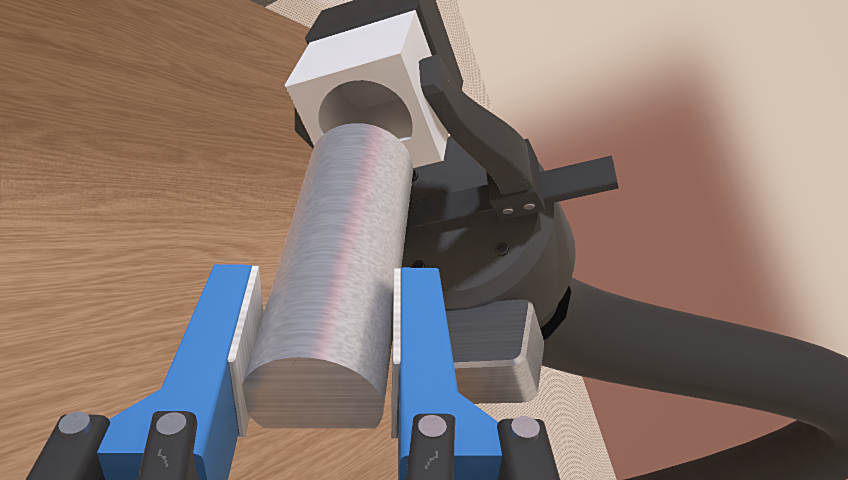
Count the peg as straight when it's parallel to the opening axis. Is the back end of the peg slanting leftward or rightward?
It slants rightward.

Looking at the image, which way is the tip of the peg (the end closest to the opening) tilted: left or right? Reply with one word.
left

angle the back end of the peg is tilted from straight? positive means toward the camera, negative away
-3°

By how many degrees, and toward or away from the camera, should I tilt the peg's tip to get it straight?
3 degrees, away from the camera.

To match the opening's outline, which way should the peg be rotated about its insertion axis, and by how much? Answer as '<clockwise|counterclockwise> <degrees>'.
counterclockwise 15

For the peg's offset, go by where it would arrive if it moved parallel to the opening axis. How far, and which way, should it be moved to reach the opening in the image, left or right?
3 mm left

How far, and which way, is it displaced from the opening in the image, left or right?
3 mm right

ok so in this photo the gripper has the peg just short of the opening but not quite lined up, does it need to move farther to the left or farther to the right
farther to the left
